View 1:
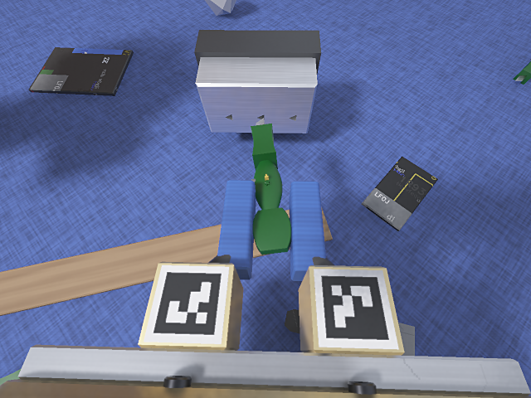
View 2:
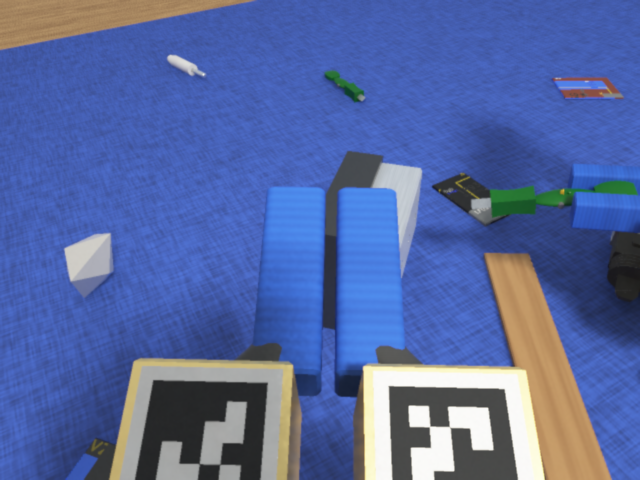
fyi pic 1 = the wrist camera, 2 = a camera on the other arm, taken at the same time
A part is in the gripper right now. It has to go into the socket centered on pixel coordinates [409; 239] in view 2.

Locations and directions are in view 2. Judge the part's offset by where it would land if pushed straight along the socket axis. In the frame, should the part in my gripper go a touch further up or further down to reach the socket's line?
down

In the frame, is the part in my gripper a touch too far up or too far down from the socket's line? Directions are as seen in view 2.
up

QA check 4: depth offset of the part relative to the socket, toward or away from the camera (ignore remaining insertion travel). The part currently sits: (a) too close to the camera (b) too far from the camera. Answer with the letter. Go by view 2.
a

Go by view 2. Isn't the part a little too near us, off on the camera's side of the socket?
Yes

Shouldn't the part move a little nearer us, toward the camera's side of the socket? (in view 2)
No

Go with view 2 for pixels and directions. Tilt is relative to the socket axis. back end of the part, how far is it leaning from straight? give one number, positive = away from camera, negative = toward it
-3.6°

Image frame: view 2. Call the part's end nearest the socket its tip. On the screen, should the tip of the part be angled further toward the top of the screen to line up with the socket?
Yes
